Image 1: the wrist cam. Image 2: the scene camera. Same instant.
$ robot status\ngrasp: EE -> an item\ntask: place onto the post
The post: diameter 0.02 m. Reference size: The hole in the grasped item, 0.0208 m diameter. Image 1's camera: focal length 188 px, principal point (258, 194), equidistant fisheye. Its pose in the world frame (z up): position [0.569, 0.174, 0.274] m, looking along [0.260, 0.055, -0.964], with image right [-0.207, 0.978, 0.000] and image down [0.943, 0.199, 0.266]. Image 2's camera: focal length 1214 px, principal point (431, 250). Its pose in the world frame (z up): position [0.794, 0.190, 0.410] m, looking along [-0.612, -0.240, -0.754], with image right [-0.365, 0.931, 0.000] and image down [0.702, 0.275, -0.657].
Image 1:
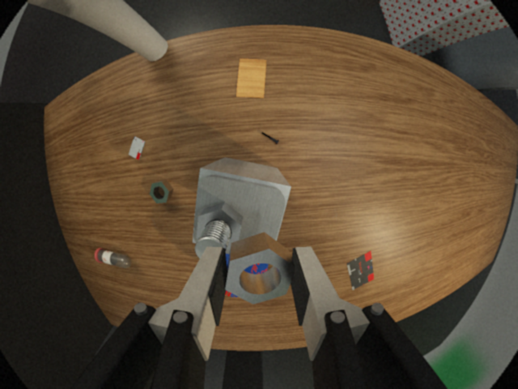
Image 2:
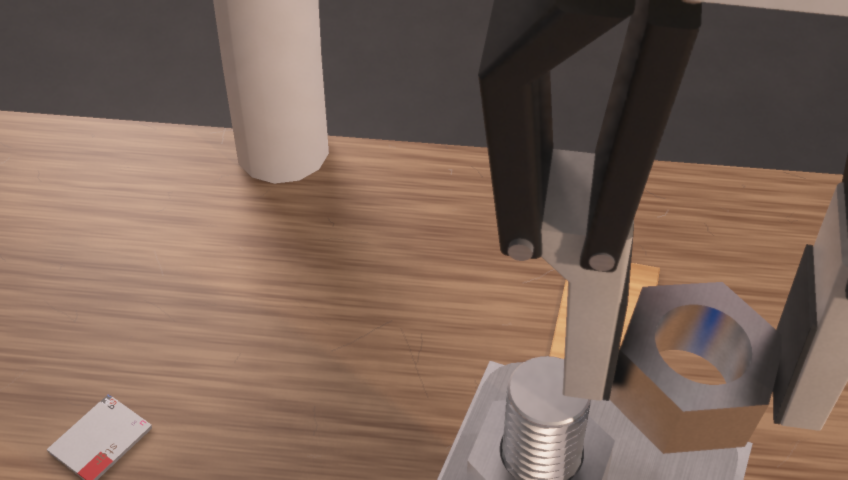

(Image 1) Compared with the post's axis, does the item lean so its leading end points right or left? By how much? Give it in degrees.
6° left

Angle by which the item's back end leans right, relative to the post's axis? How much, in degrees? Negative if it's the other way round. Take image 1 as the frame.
6

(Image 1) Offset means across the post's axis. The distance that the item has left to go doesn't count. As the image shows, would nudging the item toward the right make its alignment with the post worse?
Yes

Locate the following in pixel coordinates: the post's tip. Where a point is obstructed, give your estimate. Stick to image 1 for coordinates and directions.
(209, 251)

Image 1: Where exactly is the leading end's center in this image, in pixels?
(257, 260)

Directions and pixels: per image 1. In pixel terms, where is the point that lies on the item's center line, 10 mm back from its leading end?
(258, 271)

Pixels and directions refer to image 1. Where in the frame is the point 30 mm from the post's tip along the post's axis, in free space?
(195, 284)

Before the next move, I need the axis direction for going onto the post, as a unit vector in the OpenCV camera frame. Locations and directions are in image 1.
[0.00, -0.27, 0.96]

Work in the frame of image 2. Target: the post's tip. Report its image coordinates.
(549, 388)

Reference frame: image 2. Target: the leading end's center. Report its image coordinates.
(682, 388)

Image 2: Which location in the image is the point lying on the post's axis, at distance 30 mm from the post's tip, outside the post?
(560, 307)

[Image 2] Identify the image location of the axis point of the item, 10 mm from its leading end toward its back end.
(694, 362)

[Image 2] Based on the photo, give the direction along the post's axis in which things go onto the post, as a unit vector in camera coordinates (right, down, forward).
[0.00, 0.66, 0.75]

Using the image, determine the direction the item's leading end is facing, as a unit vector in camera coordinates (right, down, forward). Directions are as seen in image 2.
[-0.10, 0.64, 0.76]

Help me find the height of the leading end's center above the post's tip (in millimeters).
7.3

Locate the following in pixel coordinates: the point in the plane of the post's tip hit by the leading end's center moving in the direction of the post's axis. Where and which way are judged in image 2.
(677, 406)

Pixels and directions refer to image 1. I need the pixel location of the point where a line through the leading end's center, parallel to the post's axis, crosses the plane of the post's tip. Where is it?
(257, 253)
